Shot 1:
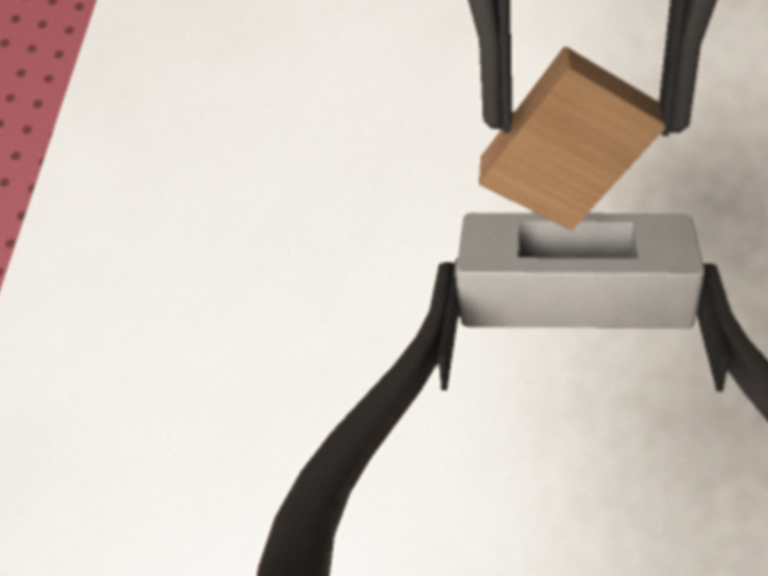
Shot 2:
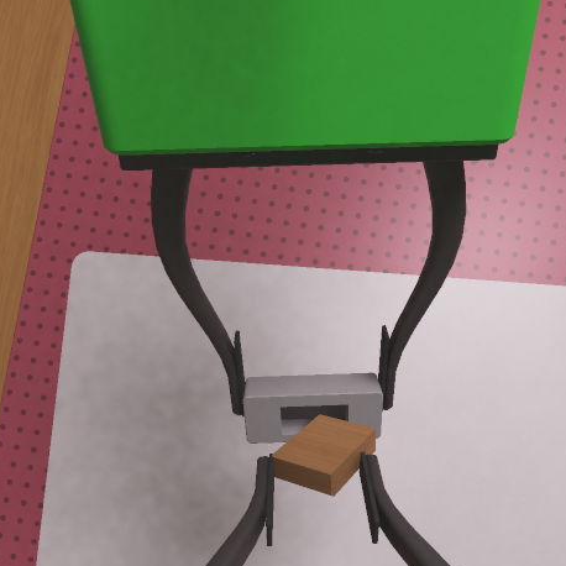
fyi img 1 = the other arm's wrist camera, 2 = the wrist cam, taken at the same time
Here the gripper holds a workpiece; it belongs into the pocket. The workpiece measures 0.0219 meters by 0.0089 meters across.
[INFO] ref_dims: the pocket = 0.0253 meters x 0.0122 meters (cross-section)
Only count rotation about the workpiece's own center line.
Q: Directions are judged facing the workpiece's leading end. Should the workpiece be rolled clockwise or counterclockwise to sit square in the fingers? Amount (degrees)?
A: counterclockwise, 4°
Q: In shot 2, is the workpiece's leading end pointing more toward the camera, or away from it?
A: away
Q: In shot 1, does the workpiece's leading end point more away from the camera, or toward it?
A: away
